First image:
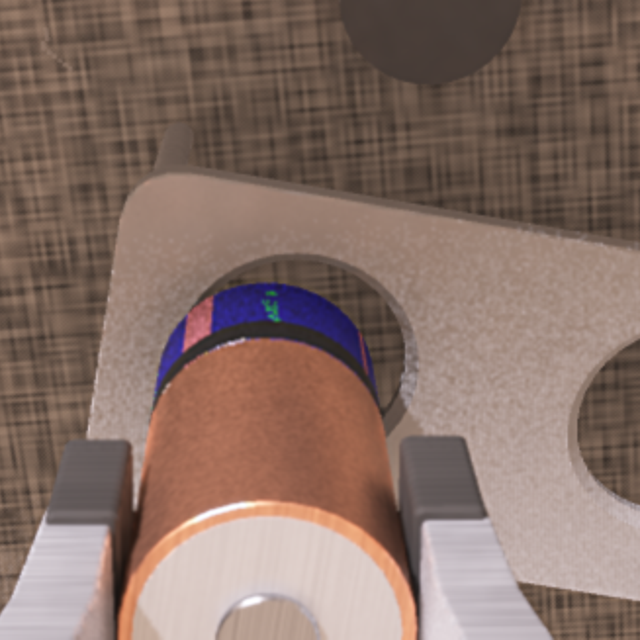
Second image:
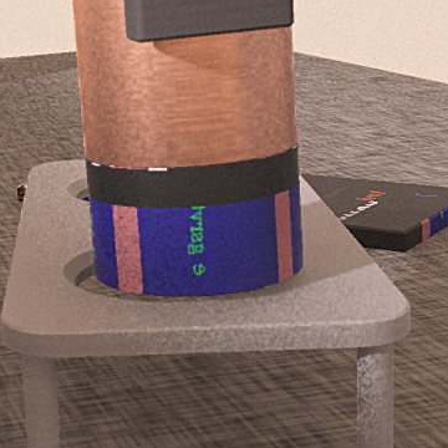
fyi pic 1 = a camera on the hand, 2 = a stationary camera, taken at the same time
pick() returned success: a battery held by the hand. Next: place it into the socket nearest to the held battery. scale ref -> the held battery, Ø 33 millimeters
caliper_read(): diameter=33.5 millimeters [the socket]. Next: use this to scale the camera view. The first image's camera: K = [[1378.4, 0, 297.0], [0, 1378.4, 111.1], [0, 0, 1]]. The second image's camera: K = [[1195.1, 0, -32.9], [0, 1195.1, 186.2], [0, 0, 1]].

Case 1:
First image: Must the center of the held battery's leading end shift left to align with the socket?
no

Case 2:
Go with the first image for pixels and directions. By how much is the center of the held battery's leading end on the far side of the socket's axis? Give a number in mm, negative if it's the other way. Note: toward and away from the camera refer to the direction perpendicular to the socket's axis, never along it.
2.5

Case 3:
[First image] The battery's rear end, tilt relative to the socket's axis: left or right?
right

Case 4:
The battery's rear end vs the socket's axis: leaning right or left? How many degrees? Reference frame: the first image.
1.8 degrees right

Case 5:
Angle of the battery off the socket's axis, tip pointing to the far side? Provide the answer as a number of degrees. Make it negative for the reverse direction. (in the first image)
1.6

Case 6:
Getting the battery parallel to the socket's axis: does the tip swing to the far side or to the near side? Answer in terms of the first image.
near side

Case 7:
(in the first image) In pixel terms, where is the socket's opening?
[297, 365]

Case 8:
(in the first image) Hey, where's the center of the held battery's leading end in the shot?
[265, 381]

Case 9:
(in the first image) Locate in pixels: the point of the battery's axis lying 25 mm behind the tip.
[266, 466]

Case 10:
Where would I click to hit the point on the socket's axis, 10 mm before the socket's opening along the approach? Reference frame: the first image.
[296, 398]

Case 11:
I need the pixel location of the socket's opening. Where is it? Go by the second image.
[175, 266]

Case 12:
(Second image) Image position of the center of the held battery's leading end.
[197, 268]

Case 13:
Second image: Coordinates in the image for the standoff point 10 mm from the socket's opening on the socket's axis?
[173, 207]

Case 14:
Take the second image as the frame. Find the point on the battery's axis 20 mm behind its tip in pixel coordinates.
[189, 146]

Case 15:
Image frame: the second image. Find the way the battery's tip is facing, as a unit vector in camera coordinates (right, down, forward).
[0.10, 0.98, 0.18]

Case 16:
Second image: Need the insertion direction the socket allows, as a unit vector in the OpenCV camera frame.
[0.07, 0.97, 0.21]

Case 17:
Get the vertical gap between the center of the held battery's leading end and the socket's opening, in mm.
0.8

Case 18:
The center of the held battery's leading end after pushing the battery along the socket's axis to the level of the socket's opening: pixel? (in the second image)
[197, 273]

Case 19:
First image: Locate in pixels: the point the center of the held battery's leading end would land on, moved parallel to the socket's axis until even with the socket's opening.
[266, 379]
